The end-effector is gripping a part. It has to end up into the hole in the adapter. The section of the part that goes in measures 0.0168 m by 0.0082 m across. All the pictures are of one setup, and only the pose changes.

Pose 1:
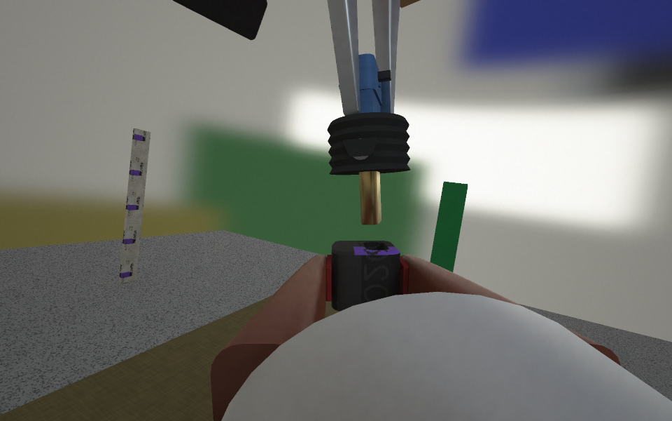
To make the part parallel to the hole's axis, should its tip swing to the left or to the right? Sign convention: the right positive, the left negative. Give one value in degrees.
-3
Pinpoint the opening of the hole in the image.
(375,245)
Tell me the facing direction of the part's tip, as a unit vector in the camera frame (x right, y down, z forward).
[0.05, 1.00, 0.08]

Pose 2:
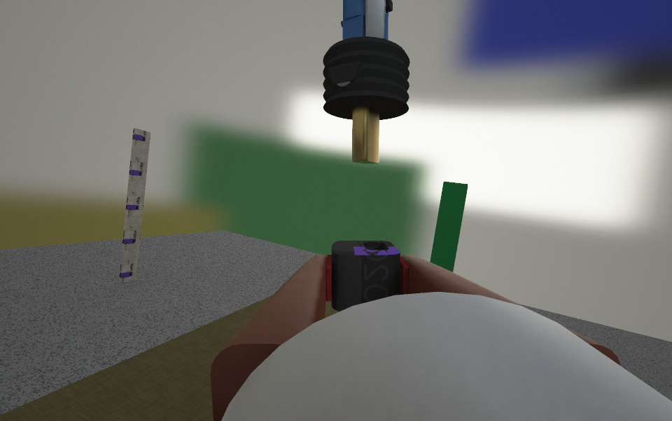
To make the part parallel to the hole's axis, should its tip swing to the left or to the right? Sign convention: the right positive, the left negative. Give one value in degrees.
0
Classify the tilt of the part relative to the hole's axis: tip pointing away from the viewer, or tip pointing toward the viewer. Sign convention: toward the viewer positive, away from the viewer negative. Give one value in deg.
0
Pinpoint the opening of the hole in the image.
(375,245)
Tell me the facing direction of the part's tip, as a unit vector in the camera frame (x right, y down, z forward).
[0.00, 1.00, 0.08]

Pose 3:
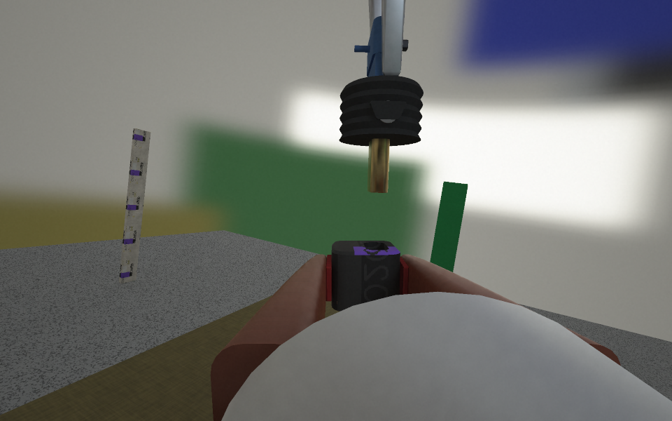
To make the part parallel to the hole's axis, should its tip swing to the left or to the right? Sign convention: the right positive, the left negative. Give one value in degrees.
1
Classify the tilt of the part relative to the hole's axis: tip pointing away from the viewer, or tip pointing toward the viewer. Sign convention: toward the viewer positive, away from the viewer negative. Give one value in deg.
-1
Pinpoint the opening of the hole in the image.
(375,245)
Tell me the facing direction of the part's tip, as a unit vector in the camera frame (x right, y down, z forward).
[-0.02, 0.99, 0.10]

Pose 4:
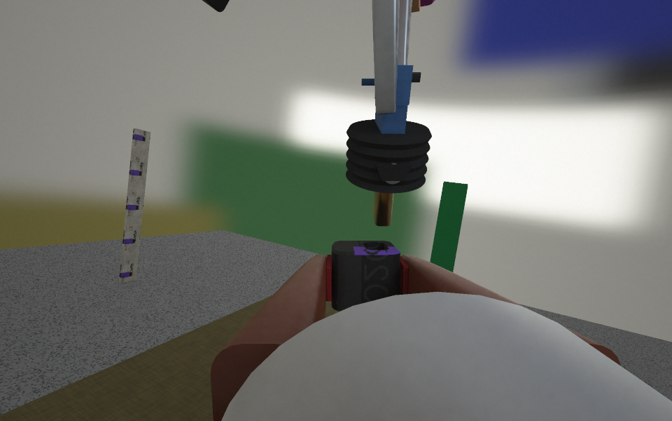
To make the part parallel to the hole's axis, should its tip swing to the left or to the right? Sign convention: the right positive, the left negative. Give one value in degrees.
3
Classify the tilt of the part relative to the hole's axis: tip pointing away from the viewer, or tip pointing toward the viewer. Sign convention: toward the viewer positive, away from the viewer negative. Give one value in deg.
-22
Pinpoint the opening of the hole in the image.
(375,245)
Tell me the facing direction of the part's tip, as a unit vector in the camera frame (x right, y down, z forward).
[0.00, 0.89, 0.45]

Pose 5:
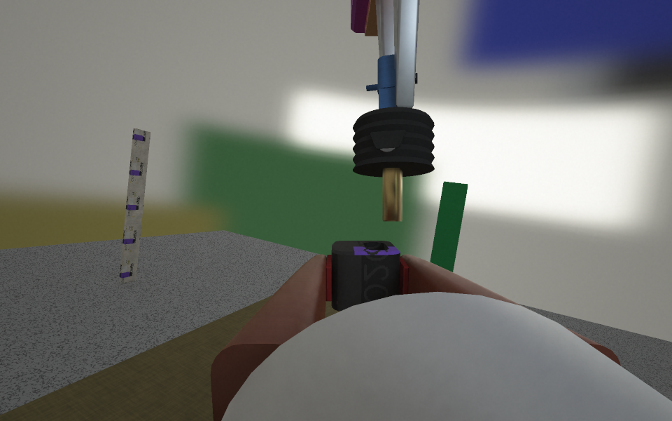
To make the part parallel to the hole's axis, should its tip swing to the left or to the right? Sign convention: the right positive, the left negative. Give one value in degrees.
-1
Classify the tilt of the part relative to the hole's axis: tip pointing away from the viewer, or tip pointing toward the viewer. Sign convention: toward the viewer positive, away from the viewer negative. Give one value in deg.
6
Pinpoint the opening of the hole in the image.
(375,245)
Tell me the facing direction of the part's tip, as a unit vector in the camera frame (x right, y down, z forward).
[-0.01, 1.00, -0.03]
